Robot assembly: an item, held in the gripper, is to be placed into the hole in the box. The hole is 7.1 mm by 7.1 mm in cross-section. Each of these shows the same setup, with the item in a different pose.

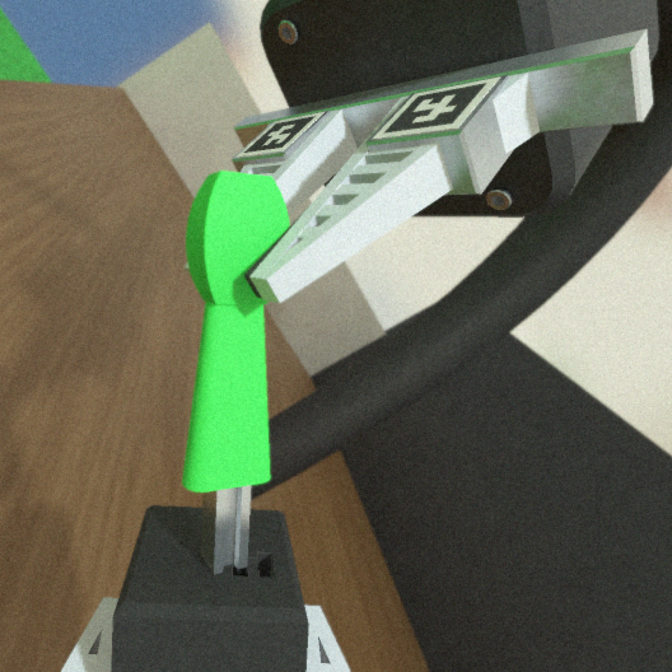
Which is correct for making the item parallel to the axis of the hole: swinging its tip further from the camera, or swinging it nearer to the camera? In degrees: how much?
0.0°
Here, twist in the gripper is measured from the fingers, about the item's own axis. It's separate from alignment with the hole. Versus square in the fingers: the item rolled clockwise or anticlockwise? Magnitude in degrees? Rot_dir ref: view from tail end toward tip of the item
clockwise, 14.9°
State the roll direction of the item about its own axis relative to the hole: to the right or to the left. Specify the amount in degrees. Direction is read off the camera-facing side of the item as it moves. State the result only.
right, 23.6°
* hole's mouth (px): (253, 563)

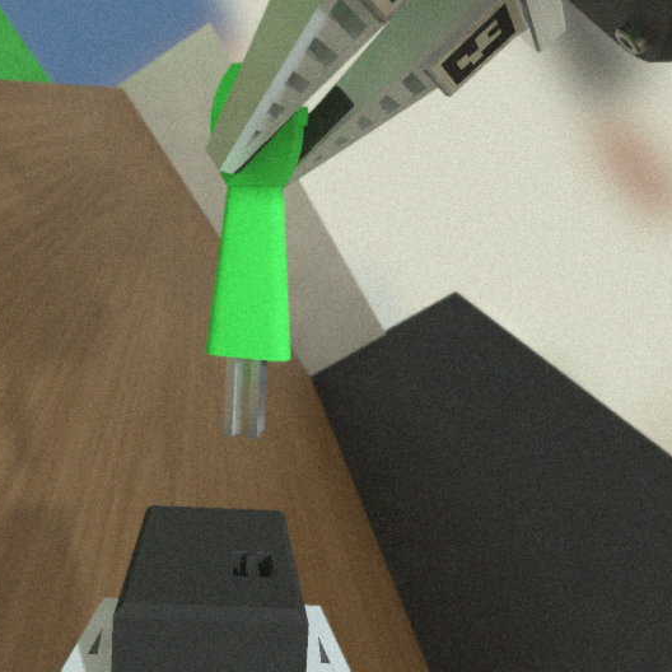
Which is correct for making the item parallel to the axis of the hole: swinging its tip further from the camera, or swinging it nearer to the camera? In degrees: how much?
0.0°
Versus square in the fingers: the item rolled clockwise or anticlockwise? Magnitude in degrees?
anticlockwise, 19.9°
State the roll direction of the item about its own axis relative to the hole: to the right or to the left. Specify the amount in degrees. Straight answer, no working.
left, 15.8°
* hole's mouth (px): (253, 563)

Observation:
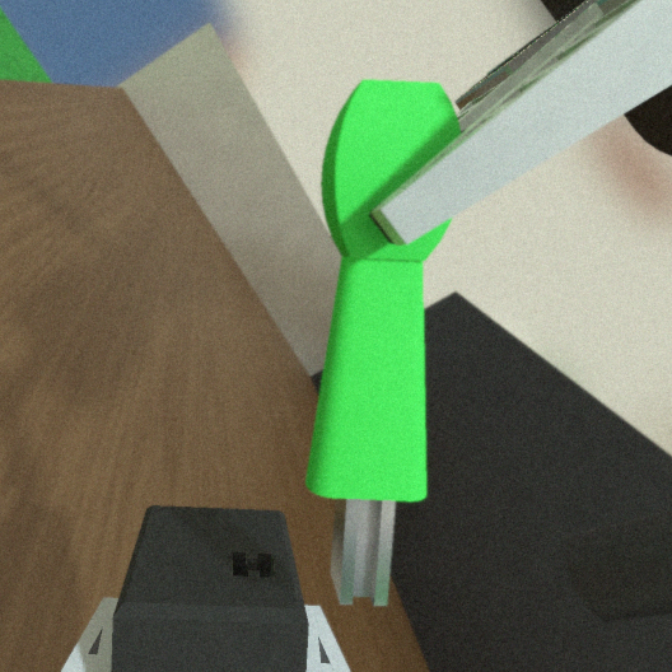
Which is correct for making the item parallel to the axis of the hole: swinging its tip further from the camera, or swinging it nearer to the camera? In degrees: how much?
nearer, 1.9°
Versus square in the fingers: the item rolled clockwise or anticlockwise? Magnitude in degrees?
0.0°
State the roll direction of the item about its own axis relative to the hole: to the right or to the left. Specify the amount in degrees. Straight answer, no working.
left, 0.1°
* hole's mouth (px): (253, 563)

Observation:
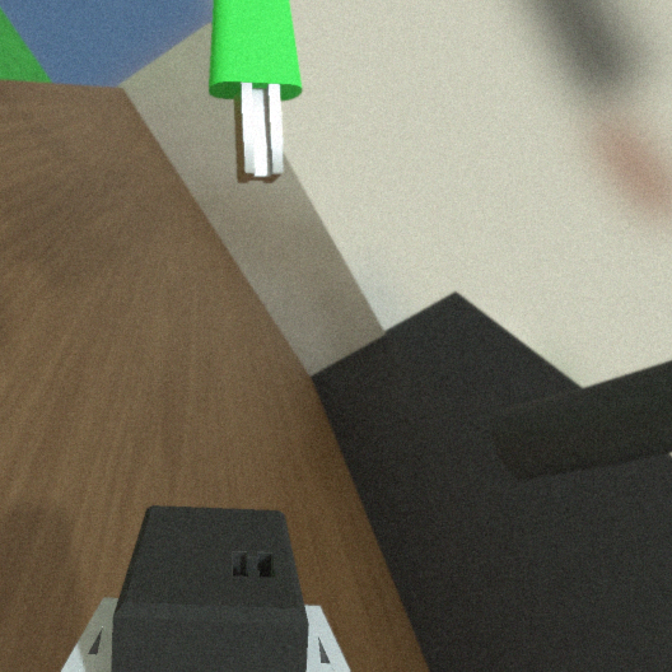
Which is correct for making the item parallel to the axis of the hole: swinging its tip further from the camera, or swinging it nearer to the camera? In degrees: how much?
further, 7.2°
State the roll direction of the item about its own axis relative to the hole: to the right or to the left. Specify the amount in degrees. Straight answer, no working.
right, 10.8°
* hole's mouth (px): (253, 563)

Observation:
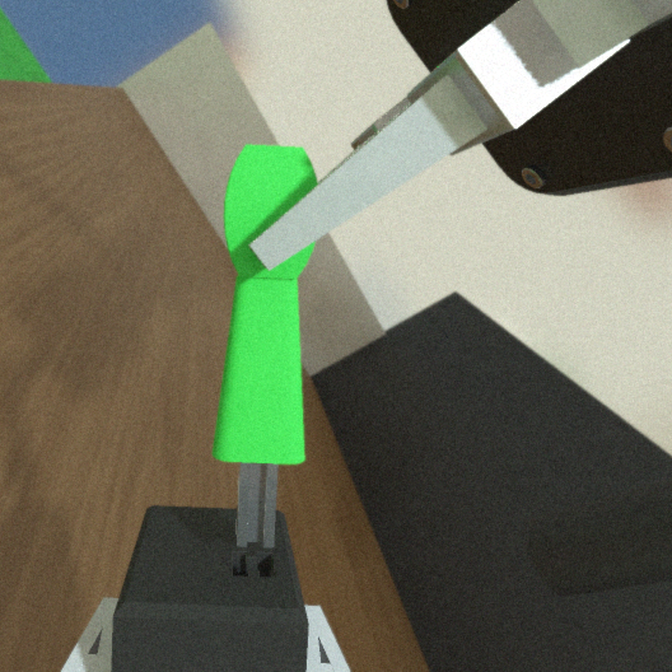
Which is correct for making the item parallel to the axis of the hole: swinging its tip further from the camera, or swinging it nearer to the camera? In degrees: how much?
0.0°
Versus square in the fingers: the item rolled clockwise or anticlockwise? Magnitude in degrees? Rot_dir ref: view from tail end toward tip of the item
0.0°
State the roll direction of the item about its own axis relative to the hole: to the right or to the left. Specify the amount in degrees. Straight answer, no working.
0.0°
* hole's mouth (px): (253, 563)
